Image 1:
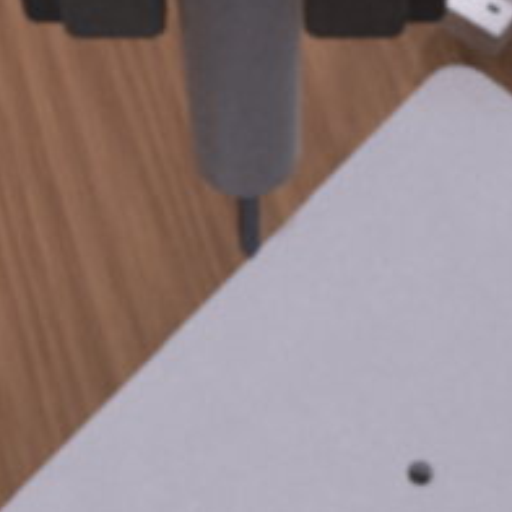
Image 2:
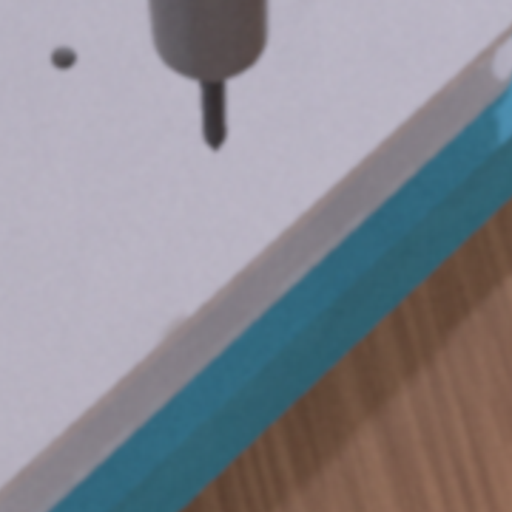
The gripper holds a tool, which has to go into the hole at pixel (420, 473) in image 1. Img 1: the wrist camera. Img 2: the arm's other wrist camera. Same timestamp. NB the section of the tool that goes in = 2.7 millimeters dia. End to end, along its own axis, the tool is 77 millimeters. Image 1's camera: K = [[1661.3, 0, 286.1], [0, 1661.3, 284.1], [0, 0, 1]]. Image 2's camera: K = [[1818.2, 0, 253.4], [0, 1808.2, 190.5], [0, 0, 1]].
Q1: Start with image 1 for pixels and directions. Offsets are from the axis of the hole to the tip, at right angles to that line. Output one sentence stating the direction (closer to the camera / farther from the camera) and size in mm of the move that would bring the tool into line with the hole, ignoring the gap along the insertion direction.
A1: Move it 18.0 mm closer to the camera.

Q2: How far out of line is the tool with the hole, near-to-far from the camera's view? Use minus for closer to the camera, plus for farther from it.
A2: +18.0 mm

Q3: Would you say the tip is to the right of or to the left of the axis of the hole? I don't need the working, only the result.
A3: Left

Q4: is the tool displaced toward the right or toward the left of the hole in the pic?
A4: toward the left

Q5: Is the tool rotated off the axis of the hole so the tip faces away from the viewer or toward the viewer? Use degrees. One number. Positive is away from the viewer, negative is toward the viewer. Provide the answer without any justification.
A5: 1

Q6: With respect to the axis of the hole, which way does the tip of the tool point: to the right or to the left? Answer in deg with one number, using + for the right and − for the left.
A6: 1
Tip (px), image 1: (251, 258)
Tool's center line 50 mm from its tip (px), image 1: (240, 36)
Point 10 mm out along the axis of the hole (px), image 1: (427, 448)
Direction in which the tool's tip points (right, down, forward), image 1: [0.00, 0.40, 0.92]
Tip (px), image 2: (215, 150)
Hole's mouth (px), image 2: (63, 57)
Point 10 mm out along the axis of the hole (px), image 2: (54, 19)
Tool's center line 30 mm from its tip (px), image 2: (209, 19)
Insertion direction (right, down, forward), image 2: [0.01, 0.39, 0.92]
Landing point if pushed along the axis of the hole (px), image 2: (220, 218)
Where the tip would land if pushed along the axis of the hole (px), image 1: (252, 322)

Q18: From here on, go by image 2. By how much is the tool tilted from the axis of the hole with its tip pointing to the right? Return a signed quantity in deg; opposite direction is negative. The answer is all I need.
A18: -1
